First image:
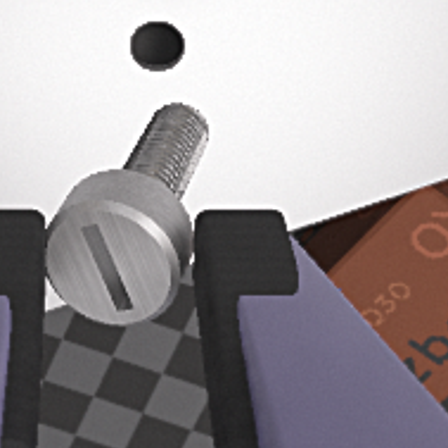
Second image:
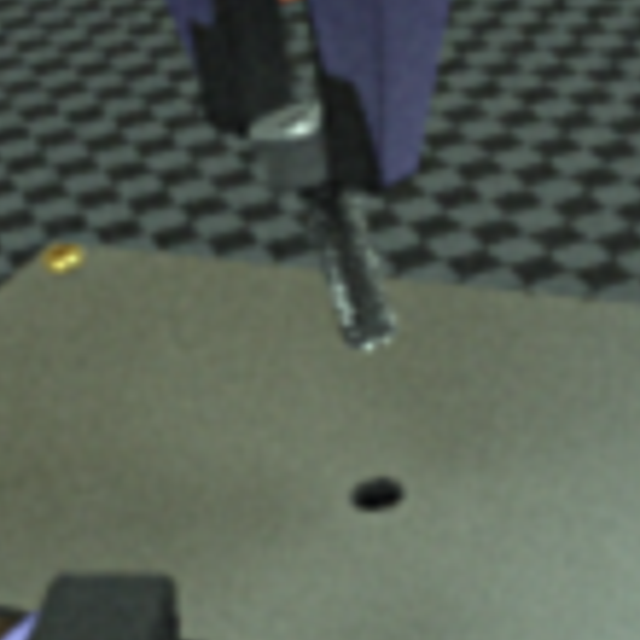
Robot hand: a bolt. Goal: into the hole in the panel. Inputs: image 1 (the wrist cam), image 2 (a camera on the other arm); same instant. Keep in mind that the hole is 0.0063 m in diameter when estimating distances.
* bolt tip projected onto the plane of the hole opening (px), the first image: (178, 41)
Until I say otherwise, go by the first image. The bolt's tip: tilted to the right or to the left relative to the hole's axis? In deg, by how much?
14 degrees right
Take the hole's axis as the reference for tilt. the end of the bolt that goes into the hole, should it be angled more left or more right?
left
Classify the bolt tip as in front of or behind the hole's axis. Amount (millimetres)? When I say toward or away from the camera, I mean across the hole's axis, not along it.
0.6 mm in front
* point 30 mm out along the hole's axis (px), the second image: (340, 259)
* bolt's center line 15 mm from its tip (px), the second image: (330, 205)
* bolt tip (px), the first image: (180, 129)
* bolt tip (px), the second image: (371, 338)
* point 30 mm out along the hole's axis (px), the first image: (155, 182)
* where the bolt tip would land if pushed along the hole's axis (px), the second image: (396, 498)
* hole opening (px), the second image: (377, 494)
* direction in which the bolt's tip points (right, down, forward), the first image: [0.29, -0.39, 0.88]
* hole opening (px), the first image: (157, 46)
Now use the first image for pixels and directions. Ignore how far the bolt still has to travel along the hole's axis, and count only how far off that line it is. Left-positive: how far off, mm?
-2.3 mm
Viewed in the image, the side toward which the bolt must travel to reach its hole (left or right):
Left
